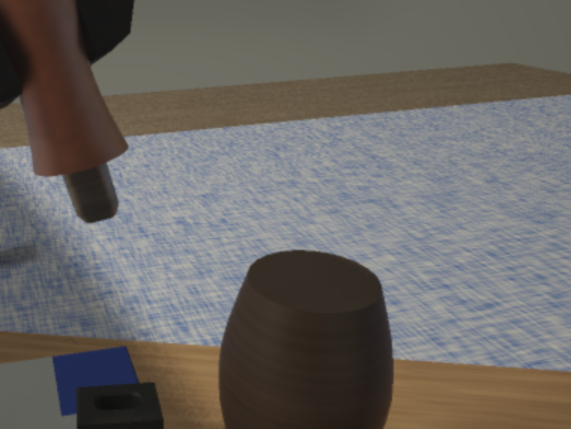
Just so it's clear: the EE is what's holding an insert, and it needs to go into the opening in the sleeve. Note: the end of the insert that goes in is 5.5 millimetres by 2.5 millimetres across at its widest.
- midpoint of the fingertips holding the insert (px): (50, 82)

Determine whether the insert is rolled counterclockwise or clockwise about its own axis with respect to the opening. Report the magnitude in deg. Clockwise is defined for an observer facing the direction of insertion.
clockwise, 2°

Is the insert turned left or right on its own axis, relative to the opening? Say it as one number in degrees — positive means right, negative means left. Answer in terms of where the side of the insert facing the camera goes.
-2
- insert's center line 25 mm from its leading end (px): (32, 17)
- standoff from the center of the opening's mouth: 23 mm
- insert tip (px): (100, 216)

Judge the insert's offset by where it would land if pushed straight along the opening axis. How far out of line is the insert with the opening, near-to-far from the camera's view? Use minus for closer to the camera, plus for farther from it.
+5 mm

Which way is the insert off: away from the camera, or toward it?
away
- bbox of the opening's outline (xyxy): [94, 392, 140, 408]

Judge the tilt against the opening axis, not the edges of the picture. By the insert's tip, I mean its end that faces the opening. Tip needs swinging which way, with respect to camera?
Toward the camera.

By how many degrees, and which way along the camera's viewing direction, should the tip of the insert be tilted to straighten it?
16° toward the camera

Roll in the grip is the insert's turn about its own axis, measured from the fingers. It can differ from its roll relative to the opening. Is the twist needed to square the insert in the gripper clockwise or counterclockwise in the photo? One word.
counterclockwise

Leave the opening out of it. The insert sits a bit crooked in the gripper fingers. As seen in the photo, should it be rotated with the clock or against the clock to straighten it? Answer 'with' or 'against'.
against

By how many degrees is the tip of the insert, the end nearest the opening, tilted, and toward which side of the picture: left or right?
14° to the right

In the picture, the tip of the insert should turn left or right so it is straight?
left

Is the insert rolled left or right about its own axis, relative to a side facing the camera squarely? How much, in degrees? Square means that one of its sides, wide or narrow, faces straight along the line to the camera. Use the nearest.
left, 7°
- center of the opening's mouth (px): (117, 400)
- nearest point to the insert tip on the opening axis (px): (113, 231)
